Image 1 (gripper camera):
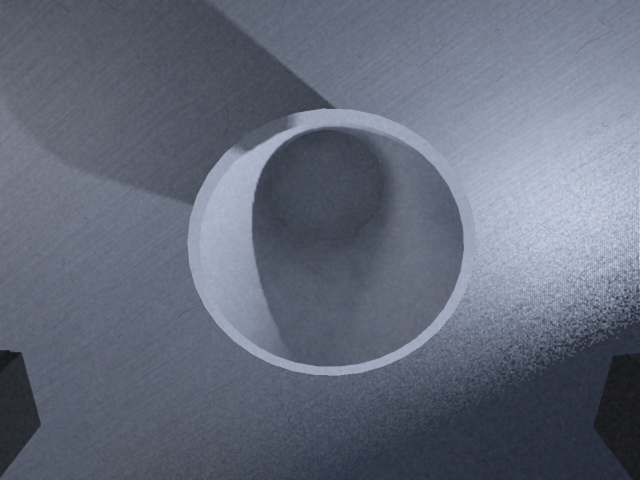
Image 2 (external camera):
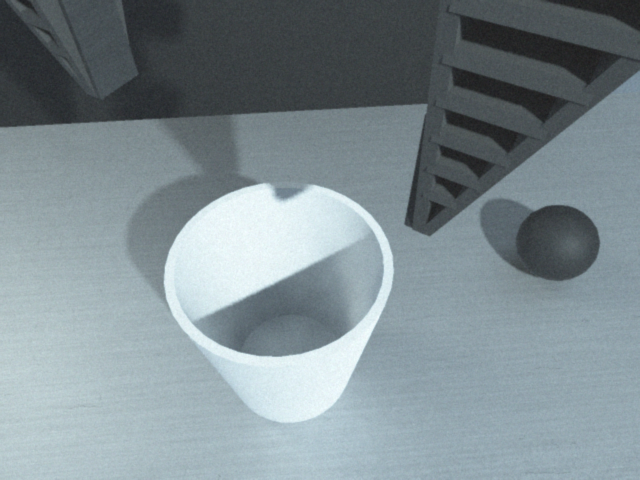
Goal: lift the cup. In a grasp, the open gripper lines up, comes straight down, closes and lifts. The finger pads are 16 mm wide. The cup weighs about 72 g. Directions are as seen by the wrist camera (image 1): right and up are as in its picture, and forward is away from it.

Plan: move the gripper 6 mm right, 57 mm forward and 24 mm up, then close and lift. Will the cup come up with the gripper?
Yes

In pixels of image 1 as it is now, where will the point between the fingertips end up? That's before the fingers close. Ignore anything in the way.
(336, 251)

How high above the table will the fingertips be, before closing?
84 mm

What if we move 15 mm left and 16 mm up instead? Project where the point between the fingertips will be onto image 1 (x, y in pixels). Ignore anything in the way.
(234, 299)

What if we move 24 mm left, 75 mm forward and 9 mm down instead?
(251, 345)

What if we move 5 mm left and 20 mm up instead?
(293, 279)

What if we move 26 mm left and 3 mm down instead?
(175, 407)
